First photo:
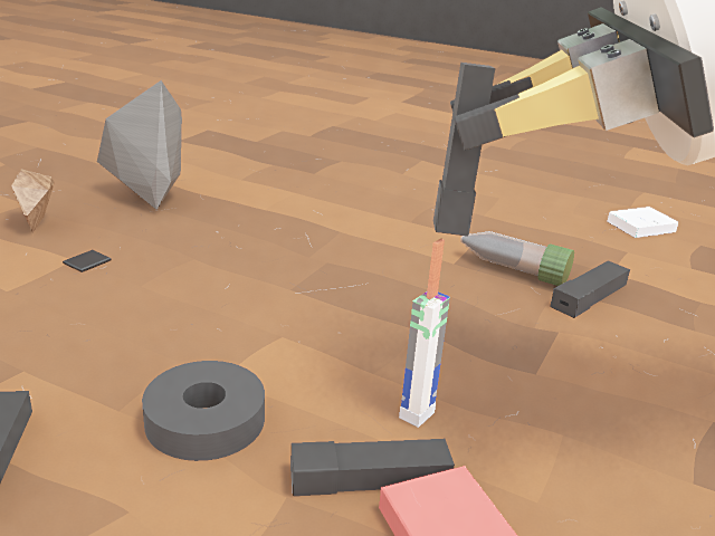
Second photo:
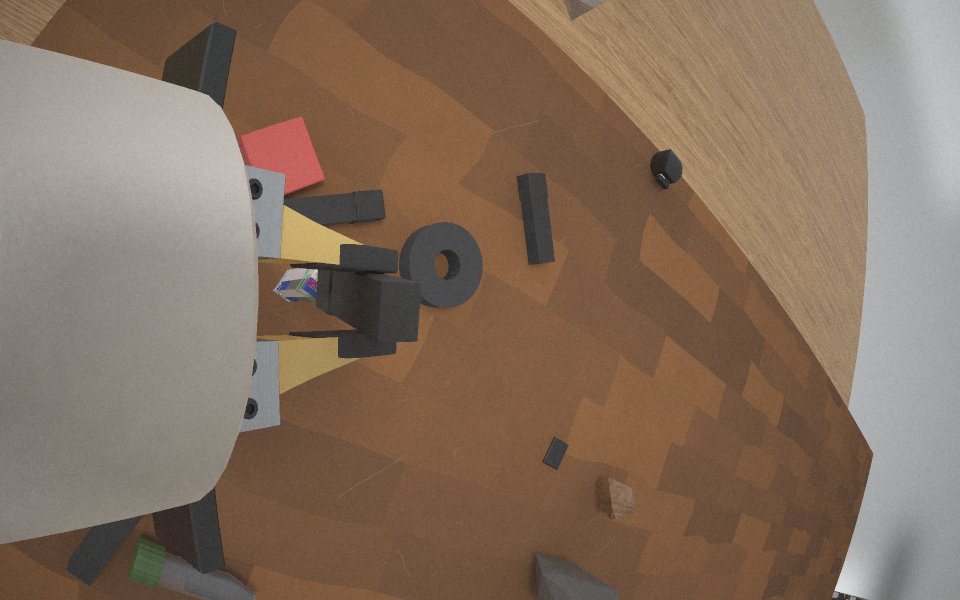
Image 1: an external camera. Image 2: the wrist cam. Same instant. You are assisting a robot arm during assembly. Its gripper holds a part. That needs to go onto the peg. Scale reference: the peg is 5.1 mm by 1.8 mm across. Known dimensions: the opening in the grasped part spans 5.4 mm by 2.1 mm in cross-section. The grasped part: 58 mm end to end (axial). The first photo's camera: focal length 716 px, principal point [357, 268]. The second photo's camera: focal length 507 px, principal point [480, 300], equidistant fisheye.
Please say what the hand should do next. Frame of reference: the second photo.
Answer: Swing the part's back end 7.3 degrees up in the image and 3.6 degrees away from the camera, pivoting on its leading end. Turn it 33.7 degrees clockwise, as seen from its back end. Shift the part 1.5 mm up in the image and 3.9 mm away from the camera. Then slide it straight on.
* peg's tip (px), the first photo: [439, 240]
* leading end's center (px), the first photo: [450, 228]
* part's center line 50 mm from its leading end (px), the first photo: [473, 88]
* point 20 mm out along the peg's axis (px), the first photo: [445, 188]
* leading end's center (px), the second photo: [333, 285]
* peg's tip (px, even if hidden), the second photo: [340, 280]
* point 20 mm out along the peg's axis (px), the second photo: [361, 278]
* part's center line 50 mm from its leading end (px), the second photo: [387, 307]
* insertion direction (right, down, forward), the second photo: [-0.57, 0.00, 0.82]
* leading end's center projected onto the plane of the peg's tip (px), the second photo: [330, 285]
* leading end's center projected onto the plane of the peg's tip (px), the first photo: [448, 238]
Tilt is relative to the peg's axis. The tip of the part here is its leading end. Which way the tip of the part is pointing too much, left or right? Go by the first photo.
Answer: It points too much to the left.
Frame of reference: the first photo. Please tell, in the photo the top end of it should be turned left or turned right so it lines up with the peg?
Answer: left
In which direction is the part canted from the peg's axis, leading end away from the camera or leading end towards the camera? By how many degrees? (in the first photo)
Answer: towards, 7.9 degrees
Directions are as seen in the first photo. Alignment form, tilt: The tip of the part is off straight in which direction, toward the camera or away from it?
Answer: The tip is off straight by 7.9° toward the camera.
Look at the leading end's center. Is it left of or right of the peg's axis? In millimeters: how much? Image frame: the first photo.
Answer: right, 3.5 mm
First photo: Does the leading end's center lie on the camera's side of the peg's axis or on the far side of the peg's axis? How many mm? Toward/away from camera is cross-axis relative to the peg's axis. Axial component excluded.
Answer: far side, 2.3 mm
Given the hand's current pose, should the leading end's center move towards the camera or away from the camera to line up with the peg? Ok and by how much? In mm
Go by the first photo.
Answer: towards, 2.3 mm
